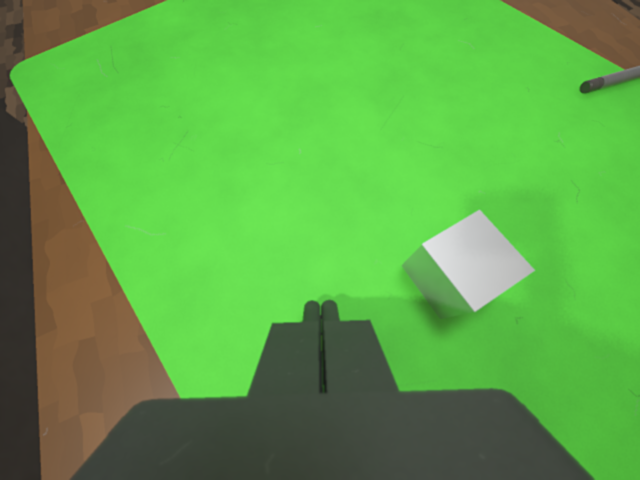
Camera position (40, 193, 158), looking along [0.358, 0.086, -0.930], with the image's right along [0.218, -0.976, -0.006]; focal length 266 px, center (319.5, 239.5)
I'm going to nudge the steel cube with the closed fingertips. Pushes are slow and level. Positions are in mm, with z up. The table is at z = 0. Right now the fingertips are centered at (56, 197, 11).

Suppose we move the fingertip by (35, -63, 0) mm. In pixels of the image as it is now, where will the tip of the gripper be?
(442, 275)

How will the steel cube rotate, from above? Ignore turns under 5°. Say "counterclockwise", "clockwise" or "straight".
straight

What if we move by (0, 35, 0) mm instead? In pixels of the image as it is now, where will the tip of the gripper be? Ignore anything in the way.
(259, 299)
